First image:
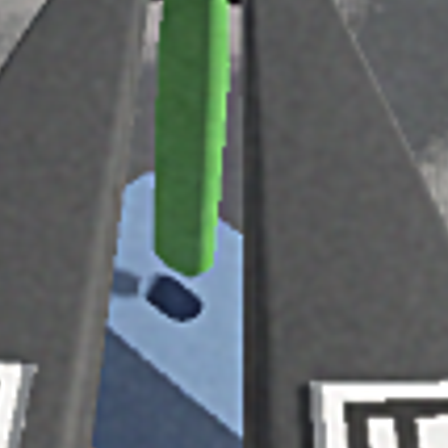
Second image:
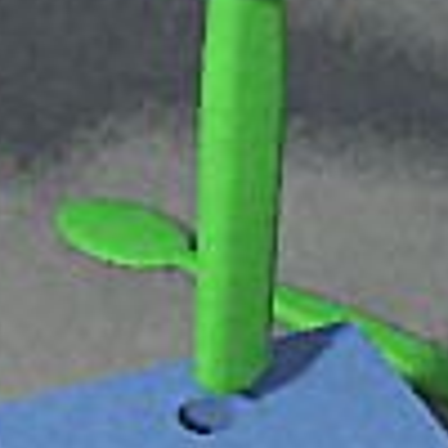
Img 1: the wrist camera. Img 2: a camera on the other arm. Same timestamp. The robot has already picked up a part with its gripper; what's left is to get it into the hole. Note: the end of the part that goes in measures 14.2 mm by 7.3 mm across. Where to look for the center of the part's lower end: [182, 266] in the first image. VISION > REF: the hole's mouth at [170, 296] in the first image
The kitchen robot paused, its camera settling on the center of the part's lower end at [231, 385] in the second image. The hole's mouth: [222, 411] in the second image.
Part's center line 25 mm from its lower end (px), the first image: [186, 184]
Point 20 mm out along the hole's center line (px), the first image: [174, 235]
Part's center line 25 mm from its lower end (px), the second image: [237, 262]
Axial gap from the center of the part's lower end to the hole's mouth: 8.1 mm
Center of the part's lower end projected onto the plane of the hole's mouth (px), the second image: [228, 422]
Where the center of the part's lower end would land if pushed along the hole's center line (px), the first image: [180, 290]

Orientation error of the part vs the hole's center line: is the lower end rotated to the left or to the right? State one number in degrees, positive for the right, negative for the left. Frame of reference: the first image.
0

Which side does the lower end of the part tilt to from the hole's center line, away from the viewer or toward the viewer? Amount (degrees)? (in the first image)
1° away

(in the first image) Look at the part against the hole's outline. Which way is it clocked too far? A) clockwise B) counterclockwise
B

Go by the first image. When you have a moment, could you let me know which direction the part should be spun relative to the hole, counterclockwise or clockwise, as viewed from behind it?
Clockwise

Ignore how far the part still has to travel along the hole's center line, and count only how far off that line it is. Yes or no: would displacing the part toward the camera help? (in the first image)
Yes

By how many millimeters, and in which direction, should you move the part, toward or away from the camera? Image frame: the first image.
2.1 mm toward the camera
